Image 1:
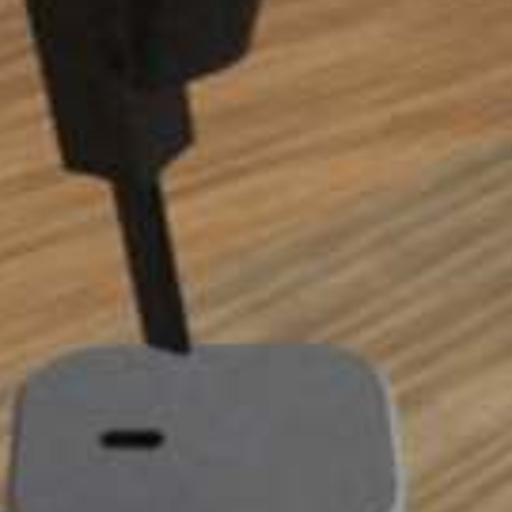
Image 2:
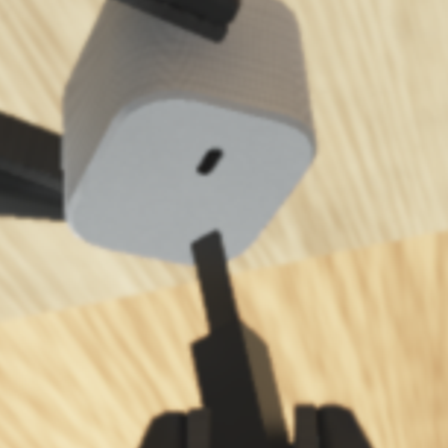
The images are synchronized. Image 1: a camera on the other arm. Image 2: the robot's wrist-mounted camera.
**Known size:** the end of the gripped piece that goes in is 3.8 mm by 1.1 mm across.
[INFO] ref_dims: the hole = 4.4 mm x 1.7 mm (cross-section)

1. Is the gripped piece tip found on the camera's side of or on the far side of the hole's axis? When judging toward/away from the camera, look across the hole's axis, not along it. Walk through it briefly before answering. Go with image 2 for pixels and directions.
Image 2: tip at [205, 238], hole at [209, 161]
Image 1: tip at [168, 346], hole at [132, 439]
Let g be the gap along the axis, d the offset away from image 2's camera, and s the offset to the right in image 2
s ≈ -1.3 mm
In image 2 it looks 7.9 mm out along the axis: 0.77 g + 0.64 d = 7.9
In image 1 it looks 2.8 mm across the axis (right is positive): 0.92 d - 0.4 s = 2.8
Solving: g = 8.2 mm, d = 2.5 mm
=> Far side
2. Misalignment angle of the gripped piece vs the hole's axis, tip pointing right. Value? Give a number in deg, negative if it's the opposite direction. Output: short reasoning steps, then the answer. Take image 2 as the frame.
Tip at [205, 238]
20 mm back along its center line: [238, 387]
If it were straight, that would be at [220, 401]
The difference has a component of 18.6 px right
At about 10.11 px/mm, that's 18.6 / 10.11 = 1.8 mm
Its tail end leans asin(1.8 / 20) = 5° that way, so its tip points left
=> -5
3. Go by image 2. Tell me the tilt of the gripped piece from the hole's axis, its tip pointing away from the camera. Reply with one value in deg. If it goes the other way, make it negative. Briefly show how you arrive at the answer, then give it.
Tip at [205, 238]
20 mm back along its center line: [238, 387]
If it were straight, that would be at [220, 401]
The difference has a component of 10.4 px towards the camera
At about 4.98 px/mm, that's 10.4 / 4.98 = 2.1 mm
Its tail end leans asin(2.1 / 20) = 6° that way, so its tip points away from the camera
=> 6
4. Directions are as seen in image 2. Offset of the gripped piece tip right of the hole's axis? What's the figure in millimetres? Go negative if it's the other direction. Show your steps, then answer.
Tip at [205, 238], hole at [209, 161]
Gap along the axis ≈ 8.1 mm
Pushed straight in, it lands at [199, 177]
Its miss has a component of 11.8 px left
Scale that way ≈ 9.21 px/mm
Offset = 11.8 / 9.21 = 1.3 mm
=> -1.3
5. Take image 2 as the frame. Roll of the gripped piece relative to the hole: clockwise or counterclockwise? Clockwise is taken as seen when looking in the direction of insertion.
Clockwise
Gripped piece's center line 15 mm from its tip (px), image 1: [128, 146]
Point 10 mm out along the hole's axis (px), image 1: [125, 324]
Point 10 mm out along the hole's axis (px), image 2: [217, 237]
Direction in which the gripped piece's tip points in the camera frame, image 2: [-0.19, -0.82, 0.55]
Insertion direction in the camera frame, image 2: [-0.10, -0.88, 0.46]
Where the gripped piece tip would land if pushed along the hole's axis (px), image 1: [171, 438]
